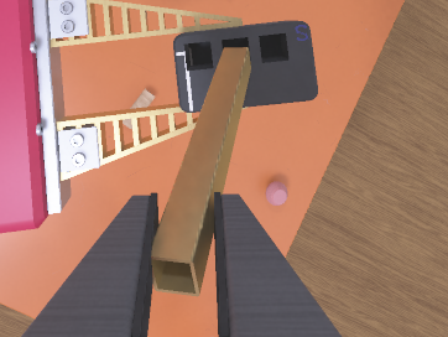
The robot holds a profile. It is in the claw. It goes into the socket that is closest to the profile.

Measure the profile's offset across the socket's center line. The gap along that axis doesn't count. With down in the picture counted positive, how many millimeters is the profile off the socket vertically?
2.1 mm

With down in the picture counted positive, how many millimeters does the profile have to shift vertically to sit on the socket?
-2.1 mm

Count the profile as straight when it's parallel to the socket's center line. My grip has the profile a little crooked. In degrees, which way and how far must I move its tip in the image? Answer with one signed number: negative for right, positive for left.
10°

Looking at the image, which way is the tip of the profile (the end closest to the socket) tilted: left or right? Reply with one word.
right

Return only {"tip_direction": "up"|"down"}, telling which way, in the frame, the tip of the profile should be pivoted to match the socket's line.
{"tip_direction": "down"}

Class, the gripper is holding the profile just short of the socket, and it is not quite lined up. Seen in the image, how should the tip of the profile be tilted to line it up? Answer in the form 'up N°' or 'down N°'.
down 24°

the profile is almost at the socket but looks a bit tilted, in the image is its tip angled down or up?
its tip is angled up.

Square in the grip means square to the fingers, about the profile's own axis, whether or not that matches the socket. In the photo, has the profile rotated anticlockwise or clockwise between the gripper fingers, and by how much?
It has rotated 8° anticlockwise between the fingers.

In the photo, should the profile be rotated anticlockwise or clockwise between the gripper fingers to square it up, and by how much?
It should be rotated 8° clockwise between the fingers.
